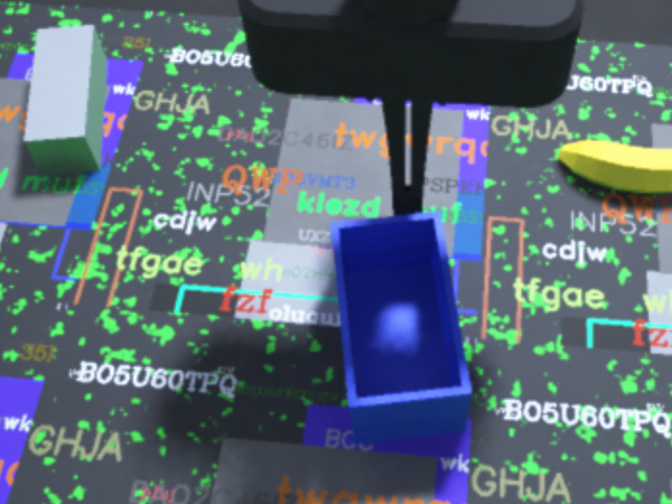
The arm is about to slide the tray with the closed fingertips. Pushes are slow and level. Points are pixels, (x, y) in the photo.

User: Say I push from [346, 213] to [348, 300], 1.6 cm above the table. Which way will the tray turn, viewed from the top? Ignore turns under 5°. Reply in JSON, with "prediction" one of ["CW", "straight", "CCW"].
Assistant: {"prediction": "CCW"}
